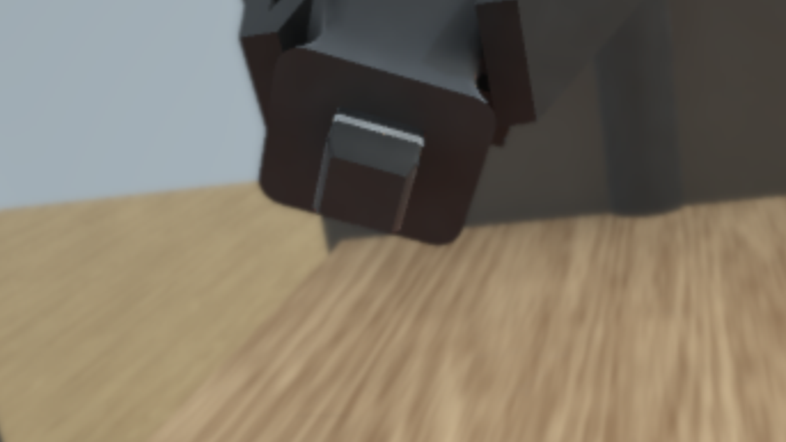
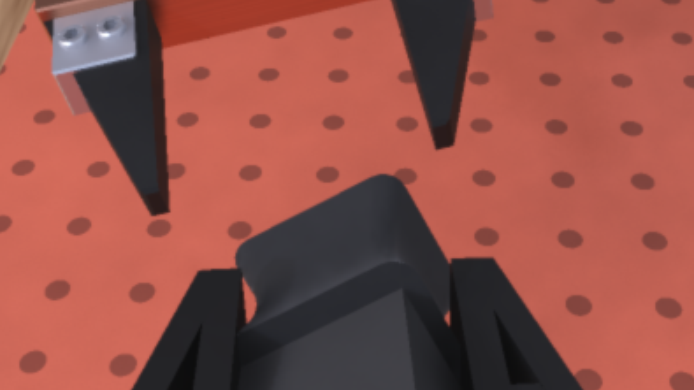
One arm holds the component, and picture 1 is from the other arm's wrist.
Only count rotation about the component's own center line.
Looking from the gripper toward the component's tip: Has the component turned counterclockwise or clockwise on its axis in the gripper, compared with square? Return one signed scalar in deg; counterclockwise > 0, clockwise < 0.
26
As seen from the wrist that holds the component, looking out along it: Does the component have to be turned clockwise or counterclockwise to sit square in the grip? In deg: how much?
clockwise, 26°
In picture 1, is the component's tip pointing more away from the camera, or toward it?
toward
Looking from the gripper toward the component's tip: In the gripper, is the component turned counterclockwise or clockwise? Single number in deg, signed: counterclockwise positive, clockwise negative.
26
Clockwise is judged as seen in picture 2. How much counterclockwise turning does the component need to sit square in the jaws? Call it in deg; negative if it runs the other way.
-26
